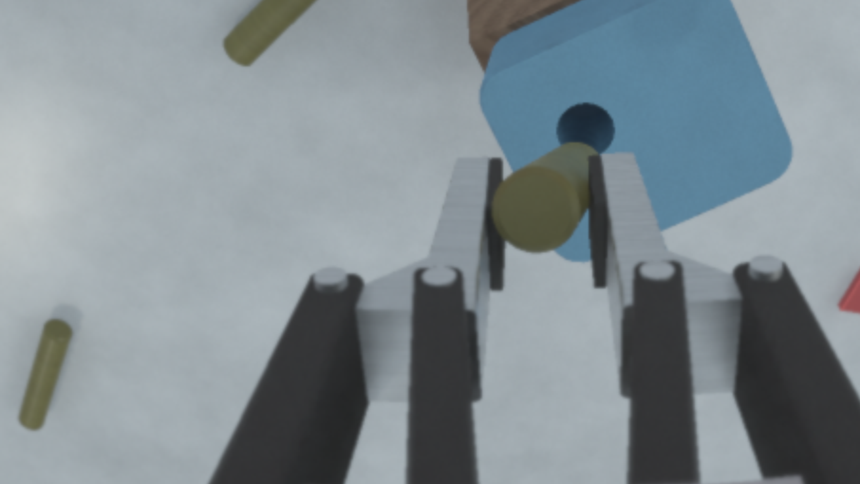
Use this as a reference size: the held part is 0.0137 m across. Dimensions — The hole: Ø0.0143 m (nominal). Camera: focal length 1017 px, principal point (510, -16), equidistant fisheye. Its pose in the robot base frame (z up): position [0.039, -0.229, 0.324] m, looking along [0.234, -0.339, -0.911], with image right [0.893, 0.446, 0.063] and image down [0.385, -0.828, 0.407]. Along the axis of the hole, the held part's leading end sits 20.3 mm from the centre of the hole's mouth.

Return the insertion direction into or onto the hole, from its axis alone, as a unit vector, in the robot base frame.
[0.22, -0.17, -0.96]
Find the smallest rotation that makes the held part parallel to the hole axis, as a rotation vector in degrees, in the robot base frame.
[11, 12, 1]
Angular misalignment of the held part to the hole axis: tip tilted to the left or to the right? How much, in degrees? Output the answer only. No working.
5° right
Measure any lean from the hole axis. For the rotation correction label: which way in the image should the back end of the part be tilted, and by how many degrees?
Right, 5°
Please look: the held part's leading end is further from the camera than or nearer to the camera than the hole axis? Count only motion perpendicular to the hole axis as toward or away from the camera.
further
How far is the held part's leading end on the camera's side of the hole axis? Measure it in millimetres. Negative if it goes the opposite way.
-3
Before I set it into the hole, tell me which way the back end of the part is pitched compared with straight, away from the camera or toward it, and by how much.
Toward the camera by 16°
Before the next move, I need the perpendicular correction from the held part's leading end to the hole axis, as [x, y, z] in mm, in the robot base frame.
[0.9, 4.0, -0.5]
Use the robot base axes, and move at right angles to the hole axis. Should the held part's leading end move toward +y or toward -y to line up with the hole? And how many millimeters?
4 mm +y
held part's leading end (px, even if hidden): (575, 172)
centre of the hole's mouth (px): (585, 130)
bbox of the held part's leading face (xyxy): [550, 147, 599, 196]
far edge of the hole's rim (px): (586, 158)
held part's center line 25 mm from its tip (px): (564, 182)
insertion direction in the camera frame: [0.06, -0.17, 0.98]
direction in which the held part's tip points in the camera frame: [0.15, 0.10, 0.98]
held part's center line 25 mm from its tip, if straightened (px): (575, 214)
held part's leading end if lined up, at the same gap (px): (586, 158)
